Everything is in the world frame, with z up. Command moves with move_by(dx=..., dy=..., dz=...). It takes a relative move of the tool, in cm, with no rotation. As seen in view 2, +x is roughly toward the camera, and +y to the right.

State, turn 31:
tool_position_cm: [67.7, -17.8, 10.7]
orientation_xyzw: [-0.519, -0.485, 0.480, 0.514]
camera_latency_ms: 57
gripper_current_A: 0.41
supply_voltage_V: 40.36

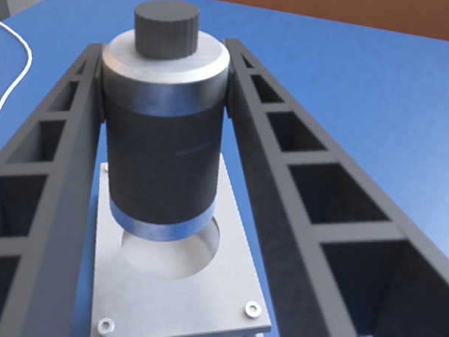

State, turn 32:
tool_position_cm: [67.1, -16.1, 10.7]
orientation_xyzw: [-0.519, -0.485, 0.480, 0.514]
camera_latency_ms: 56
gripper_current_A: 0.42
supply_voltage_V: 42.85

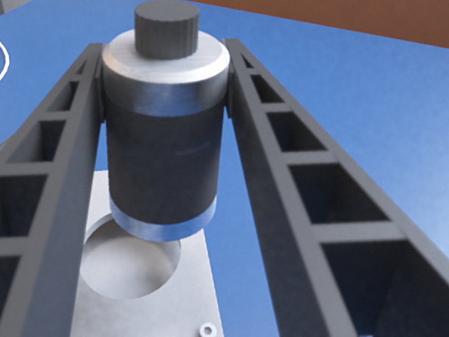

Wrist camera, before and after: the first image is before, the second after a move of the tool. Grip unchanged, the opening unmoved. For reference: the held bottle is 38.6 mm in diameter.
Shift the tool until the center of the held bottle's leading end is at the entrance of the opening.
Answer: move_by(dx=-1.0, dy=-1.4, dz=-3.7)
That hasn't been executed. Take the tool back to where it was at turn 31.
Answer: move_by(dx=0.6, dy=-1.7, dz=0.0)
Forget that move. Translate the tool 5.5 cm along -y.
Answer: move_by(dx=0.0, dy=-5.5, dz=0.0)
